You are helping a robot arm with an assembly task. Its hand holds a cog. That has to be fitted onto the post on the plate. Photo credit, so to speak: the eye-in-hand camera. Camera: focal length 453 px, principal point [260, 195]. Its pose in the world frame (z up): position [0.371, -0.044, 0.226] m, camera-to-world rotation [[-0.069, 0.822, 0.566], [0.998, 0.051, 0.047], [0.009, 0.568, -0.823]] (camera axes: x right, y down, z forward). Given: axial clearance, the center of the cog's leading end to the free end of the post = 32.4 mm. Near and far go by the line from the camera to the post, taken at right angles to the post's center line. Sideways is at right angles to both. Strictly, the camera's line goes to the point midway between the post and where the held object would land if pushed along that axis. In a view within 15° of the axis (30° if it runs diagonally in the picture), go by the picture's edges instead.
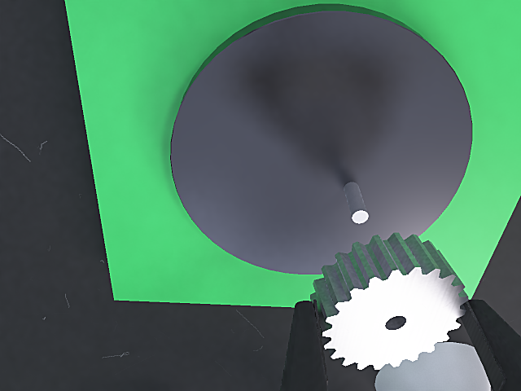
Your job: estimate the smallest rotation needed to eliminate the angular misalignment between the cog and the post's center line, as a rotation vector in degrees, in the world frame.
[8, 1, 0]

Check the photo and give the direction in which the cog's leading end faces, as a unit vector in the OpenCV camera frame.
[-0.15, -0.56, 0.81]

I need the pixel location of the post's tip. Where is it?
[360, 217]

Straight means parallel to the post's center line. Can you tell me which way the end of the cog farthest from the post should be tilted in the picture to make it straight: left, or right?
Left

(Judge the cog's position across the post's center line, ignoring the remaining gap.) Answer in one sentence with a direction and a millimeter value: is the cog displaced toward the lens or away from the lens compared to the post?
It is displaced 4.3 mm away from the lens.

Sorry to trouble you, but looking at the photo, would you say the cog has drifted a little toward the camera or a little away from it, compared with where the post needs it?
away

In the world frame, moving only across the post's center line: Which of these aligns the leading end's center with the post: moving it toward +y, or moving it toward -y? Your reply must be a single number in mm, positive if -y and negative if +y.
0.5

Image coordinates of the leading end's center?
[377, 286]

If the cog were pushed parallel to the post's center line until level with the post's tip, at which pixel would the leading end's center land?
[359, 226]

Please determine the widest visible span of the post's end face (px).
16

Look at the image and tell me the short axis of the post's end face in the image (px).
12

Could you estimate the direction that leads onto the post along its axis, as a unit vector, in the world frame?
[0.00, 0.00, -1.00]
